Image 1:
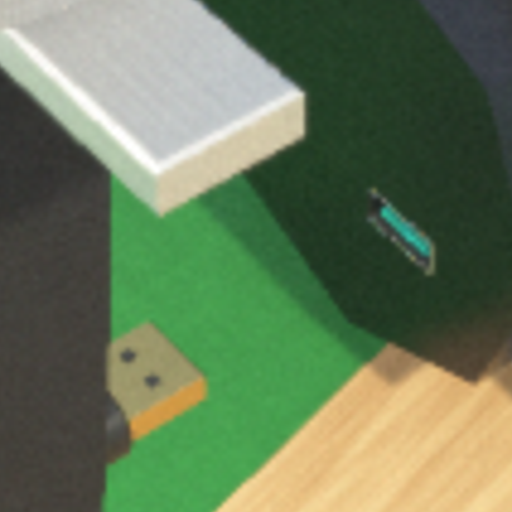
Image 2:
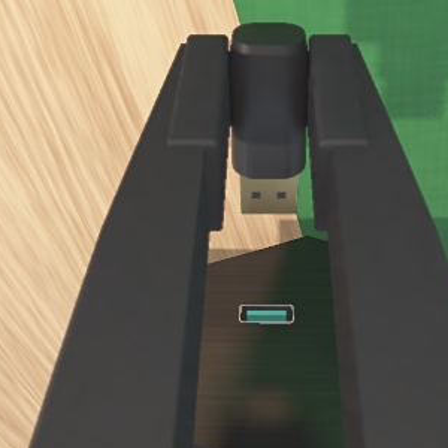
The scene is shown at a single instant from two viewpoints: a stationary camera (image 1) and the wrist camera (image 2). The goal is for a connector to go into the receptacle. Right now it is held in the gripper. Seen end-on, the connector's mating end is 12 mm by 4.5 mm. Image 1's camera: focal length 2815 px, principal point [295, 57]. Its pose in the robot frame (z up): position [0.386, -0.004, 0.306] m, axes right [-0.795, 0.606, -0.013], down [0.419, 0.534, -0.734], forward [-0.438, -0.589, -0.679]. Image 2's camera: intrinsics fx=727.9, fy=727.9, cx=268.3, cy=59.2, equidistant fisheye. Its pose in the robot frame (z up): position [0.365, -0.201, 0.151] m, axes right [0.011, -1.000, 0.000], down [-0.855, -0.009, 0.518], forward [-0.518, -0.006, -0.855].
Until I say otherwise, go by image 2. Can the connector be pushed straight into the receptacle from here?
Yes. It's lined up and straight, so slide it straight in.
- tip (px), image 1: [177, 358]
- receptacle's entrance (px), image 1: [400, 230]
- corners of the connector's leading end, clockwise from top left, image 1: [149, 319], [205, 375], [206, 398], [151, 342]
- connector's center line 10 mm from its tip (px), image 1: [113, 396]
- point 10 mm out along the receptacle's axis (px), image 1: [340, 264]
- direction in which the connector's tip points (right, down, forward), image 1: [0.79, -0.42, 0.44]
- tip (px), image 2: [268, 207]
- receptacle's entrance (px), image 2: [266, 313]
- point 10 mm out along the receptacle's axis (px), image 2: [266, 287]
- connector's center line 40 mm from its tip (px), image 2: [268, 46]
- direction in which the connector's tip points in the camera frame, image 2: [0.00, 0.86, 0.52]
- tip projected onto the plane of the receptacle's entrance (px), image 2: [267, 312]
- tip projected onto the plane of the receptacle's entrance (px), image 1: [399, 231]
